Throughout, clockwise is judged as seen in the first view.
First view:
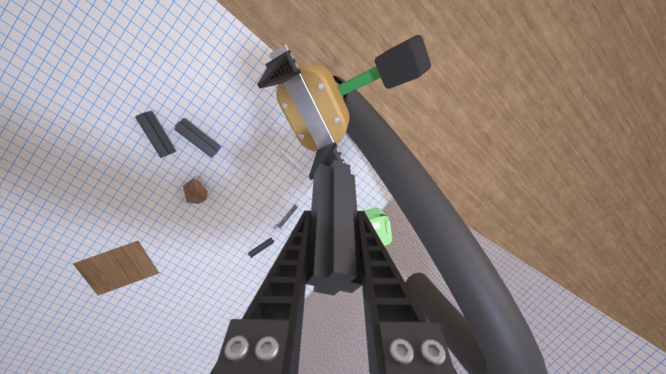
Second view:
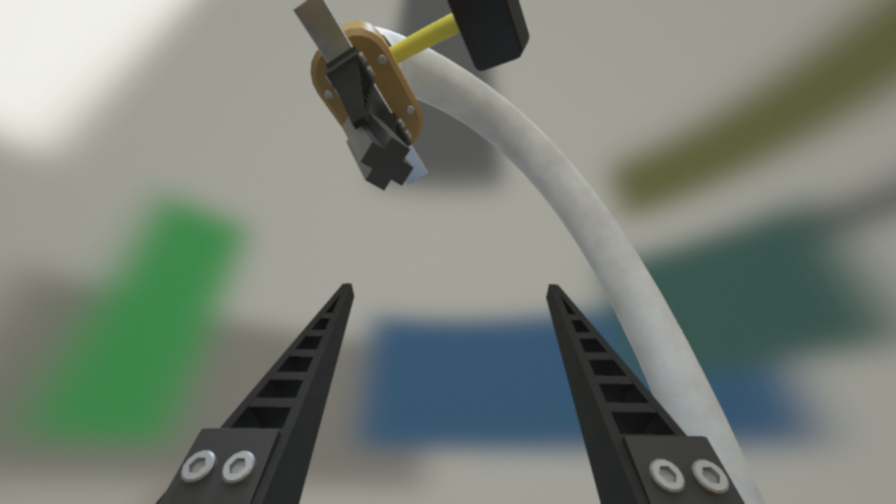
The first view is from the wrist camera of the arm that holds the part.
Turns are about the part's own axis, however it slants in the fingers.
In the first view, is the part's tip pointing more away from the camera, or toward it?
away
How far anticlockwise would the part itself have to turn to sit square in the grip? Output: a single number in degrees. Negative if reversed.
+24
